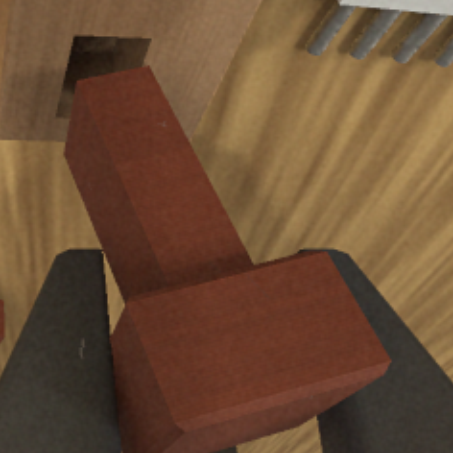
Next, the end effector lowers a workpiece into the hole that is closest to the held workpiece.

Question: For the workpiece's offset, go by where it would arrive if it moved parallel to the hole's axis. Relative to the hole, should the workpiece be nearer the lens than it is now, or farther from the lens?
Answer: Nearer
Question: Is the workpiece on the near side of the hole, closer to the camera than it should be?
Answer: No
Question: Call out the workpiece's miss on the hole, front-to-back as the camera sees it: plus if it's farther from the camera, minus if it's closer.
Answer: +2.6 mm
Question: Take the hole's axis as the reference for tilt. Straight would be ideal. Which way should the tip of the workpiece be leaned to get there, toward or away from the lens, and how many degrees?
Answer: Away from the lens, 5°
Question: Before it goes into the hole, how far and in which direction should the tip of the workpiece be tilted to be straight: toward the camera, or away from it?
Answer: 5° away from the camera
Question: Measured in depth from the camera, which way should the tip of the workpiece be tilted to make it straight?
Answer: Away from the camera
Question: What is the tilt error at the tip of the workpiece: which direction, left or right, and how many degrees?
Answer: Left, 14°
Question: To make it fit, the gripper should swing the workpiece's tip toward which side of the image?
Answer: Right
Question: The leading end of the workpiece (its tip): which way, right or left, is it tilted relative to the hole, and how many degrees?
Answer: Left, 14°
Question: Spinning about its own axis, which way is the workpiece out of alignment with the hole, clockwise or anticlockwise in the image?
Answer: It's out anticlockwise.
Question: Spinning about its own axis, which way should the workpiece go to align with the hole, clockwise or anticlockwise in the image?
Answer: It should go clockwise.
